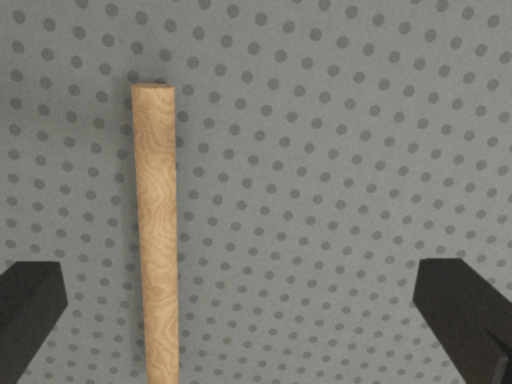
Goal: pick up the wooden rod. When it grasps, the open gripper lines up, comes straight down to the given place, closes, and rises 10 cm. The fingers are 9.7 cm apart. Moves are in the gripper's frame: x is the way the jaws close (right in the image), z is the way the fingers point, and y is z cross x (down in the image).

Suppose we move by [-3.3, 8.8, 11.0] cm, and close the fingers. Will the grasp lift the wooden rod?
Yes
